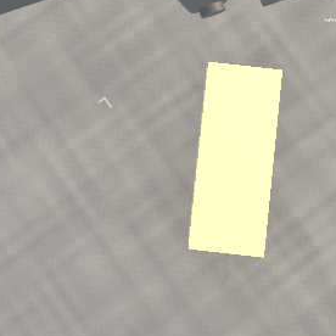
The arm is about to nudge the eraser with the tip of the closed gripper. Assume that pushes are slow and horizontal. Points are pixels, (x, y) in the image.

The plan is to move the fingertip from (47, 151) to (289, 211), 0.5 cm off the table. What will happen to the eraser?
It slides, and turns counterclockwise by about 55° (seen from above).

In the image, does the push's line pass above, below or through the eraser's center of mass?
Below it

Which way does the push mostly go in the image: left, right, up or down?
right
